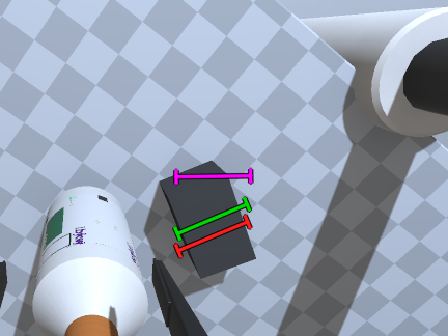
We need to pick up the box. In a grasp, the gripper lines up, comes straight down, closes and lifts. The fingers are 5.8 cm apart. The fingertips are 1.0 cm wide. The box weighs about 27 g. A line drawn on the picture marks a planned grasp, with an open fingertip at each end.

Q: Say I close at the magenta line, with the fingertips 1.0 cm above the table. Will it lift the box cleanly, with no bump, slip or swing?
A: No.
